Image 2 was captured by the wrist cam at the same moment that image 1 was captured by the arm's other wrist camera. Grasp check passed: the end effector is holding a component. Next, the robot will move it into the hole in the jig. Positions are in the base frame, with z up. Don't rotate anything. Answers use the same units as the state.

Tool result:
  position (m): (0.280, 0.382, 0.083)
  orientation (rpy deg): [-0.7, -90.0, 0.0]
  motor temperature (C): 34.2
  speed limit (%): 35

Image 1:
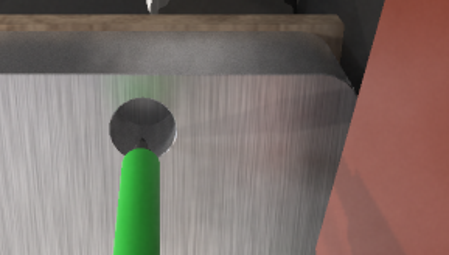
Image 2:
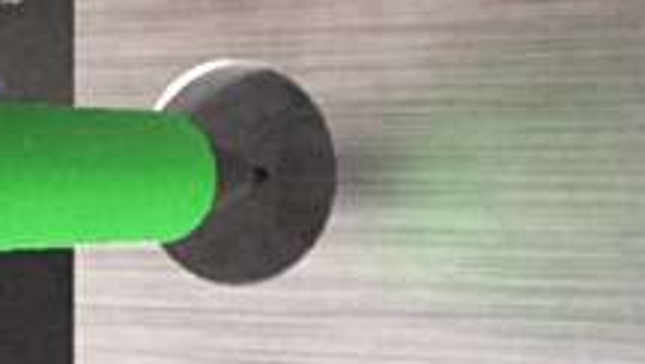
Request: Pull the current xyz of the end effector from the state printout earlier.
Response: (0.280, 0.382, 0.083)
